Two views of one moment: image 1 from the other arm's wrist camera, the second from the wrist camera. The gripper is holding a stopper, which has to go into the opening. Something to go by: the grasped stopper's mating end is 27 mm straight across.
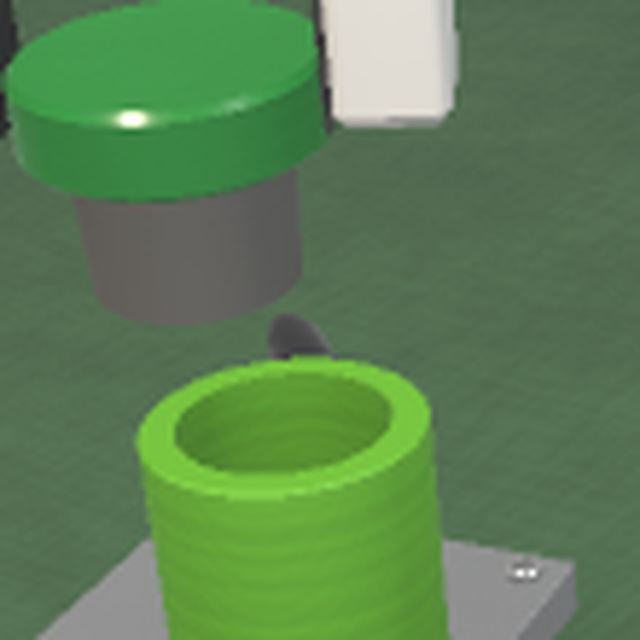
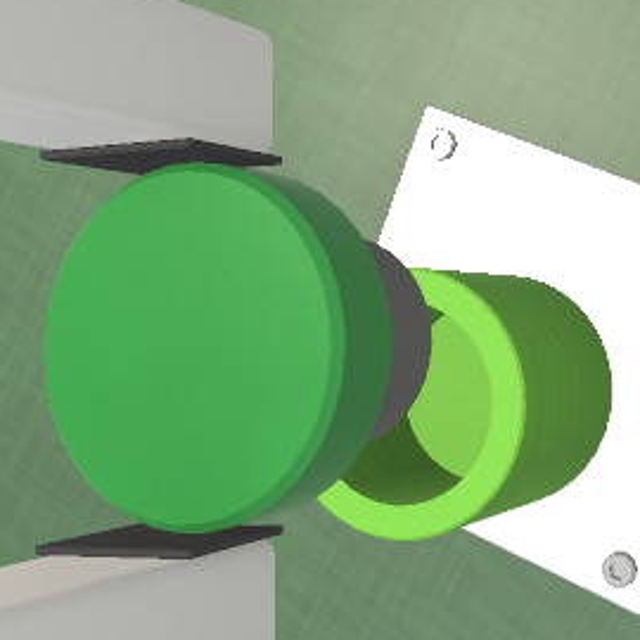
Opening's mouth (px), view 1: (283, 422)
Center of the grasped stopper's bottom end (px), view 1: (198, 276)
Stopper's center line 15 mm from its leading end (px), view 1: (182, 162)
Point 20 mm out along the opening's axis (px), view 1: (265, 275)
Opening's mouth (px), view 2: (399, 402)
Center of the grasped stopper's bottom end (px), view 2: (339, 340)
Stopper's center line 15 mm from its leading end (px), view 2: (263, 343)
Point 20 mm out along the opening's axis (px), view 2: (319, 412)
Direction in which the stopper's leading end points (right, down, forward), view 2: [0.35, 0.07, 0.93]
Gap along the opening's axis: 19.2 mm
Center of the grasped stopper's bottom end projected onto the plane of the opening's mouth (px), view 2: (414, 338)
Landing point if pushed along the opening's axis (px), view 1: (218, 415)

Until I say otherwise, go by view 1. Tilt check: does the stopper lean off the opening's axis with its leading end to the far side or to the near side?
Far side

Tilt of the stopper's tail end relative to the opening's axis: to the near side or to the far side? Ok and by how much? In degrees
Near side, 3°

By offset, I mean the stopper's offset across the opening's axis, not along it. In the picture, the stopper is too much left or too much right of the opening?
Too much left

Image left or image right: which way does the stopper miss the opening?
Image left

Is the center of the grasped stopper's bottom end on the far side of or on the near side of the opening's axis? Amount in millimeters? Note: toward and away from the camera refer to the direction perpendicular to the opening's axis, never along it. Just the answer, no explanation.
Far side, 4.0 mm

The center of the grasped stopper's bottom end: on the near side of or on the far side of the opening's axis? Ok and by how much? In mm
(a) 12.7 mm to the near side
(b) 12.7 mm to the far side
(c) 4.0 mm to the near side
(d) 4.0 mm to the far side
d
